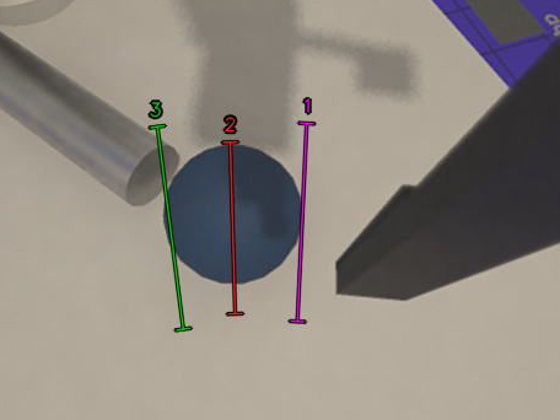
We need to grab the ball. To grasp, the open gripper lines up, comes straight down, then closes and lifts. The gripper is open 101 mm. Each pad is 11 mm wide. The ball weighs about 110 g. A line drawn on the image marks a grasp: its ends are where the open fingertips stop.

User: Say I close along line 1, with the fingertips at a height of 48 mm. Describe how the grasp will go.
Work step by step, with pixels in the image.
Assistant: Open fingertips: (297, 321) and (306, 123)
Way in: clear.
The fingers overlap it by 8 mm from their tips.
They only catch its edge, so the first finger pushes it aside.
Answer: A finger catches its edge, and pushes it aside.
